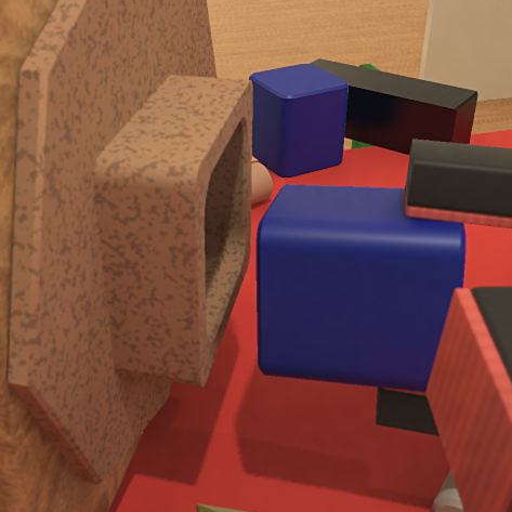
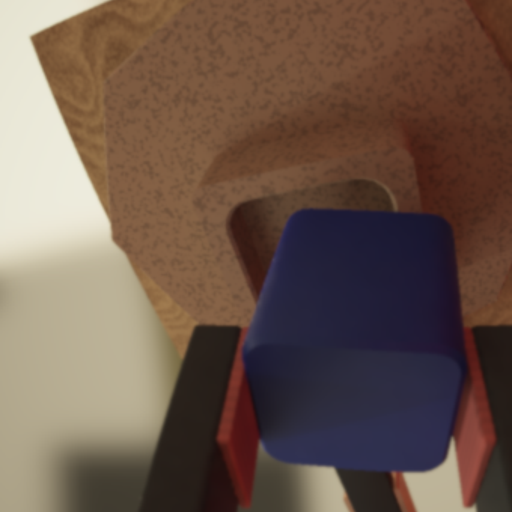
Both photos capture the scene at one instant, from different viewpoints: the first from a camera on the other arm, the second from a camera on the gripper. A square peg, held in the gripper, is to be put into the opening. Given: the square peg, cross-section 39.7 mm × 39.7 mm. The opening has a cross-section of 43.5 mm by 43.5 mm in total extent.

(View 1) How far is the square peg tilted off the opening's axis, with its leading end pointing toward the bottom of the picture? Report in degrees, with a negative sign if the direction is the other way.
4
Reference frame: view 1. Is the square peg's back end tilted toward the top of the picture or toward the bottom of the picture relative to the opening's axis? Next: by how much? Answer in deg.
up, 4°
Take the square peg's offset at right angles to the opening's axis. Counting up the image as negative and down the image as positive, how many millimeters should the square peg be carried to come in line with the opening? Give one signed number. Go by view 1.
-10.6 mm
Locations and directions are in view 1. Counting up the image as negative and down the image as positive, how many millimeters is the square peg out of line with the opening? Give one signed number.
+10.6 mm
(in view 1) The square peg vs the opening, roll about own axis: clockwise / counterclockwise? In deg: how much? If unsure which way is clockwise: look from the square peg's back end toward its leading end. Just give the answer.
clockwise, 12°
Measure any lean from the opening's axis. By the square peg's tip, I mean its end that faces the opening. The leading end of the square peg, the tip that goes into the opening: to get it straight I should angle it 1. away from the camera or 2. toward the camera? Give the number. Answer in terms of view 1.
2
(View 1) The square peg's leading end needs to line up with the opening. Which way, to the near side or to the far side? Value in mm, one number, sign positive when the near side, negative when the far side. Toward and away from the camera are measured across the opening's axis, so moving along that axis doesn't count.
7.5
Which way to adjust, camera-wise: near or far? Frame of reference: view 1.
Near.
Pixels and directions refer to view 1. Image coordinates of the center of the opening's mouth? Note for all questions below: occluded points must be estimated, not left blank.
[228, 226]
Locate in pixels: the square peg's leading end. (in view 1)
[271, 274]
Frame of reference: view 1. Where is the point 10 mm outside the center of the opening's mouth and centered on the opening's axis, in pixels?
[268, 231]
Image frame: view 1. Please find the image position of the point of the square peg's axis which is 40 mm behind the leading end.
[438, 286]
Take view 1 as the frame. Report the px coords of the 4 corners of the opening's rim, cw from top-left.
[247, 111], [245, 253], [208, 352], [204, 189]
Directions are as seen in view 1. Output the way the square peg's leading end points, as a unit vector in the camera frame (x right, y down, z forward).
[-0.96, -0.05, 0.27]
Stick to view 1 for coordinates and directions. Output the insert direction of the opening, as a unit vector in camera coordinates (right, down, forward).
[-0.97, -0.11, 0.23]
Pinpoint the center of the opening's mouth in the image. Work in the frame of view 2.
[321, 261]
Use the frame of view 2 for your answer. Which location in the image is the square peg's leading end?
[368, 276]
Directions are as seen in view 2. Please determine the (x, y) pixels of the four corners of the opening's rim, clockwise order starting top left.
[220, 208], [386, 175], [413, 309], [270, 331]
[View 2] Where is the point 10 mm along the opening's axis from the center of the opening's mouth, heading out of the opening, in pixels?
[319, 283]
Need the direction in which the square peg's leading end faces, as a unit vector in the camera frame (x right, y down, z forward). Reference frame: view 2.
[0.09, -0.61, 0.79]
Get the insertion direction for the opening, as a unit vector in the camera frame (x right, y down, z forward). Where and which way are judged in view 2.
[0.01, -0.60, 0.80]
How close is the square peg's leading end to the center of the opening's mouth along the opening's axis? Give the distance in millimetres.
10.9 mm
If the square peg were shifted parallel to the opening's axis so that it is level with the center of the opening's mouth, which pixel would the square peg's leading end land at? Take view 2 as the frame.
[368, 252]
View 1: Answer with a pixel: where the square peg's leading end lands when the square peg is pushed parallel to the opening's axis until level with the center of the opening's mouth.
[229, 269]
